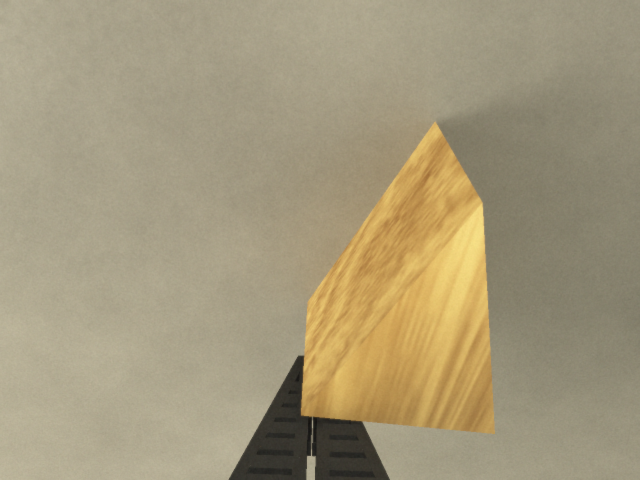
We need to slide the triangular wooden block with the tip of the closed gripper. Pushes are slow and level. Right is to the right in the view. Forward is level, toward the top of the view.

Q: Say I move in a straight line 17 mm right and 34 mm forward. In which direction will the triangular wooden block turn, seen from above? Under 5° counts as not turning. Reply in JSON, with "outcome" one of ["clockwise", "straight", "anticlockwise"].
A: {"outcome": "clockwise"}

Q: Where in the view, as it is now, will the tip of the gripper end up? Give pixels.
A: (377, 272)

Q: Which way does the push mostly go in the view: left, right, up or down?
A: up

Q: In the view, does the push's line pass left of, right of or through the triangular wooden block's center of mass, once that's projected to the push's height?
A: Left of it

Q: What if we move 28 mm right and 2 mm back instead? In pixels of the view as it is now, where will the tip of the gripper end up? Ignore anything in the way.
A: (408, 369)
